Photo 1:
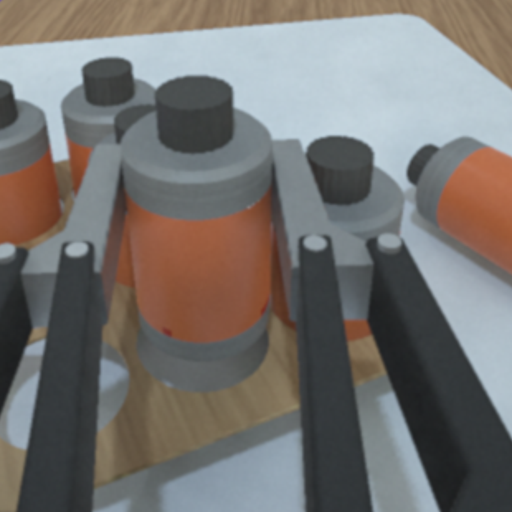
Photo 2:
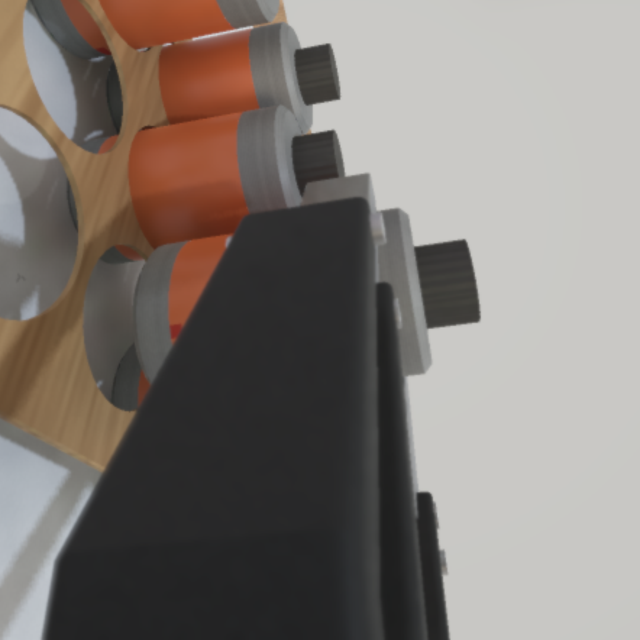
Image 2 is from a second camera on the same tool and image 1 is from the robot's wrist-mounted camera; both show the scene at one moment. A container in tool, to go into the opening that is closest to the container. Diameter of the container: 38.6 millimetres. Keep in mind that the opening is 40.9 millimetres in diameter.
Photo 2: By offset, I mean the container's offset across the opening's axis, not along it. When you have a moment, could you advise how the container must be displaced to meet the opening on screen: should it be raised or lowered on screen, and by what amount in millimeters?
Raised, 1 mm
